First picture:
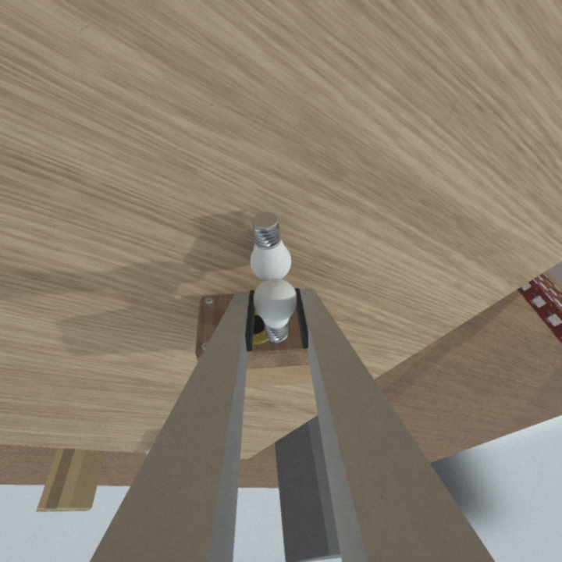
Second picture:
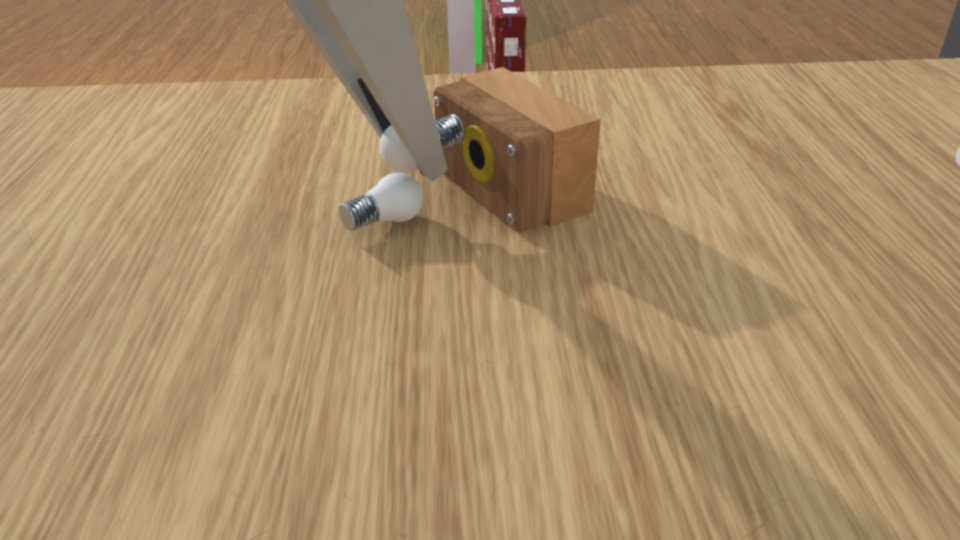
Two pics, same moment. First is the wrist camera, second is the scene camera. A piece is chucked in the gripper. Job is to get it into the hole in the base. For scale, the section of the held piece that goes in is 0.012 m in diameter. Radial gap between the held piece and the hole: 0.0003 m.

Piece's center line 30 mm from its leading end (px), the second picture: [393, 151]
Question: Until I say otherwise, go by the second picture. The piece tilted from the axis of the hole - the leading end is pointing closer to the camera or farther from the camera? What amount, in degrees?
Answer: Farther, 2°
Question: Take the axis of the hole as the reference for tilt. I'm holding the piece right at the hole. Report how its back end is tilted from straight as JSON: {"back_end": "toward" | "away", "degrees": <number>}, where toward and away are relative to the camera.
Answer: {"back_end": "toward", "degrees": 2}
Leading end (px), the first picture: [276, 333]
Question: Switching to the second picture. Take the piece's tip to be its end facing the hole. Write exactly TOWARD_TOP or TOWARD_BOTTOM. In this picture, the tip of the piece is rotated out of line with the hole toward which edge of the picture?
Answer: TOWARD_TOP
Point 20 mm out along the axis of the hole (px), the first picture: [254, 299]
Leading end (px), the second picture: [457, 128]
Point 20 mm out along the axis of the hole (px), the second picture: [433, 167]
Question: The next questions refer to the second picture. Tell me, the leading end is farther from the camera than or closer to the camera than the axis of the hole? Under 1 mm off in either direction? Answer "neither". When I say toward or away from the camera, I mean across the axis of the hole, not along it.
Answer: Farther
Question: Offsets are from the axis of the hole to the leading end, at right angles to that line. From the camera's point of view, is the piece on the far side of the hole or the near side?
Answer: The far side
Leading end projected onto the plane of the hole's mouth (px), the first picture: [276, 335]
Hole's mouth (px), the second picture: [476, 154]
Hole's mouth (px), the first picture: [254, 324]
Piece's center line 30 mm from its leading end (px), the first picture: [274, 292]
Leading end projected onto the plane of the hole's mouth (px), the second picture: [462, 126]
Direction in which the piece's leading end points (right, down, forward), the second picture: [0.81, -0.39, 0.44]
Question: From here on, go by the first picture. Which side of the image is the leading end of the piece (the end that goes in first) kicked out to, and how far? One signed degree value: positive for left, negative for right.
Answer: -4°
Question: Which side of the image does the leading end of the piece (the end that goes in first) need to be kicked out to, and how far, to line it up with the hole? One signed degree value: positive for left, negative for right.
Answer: 4°
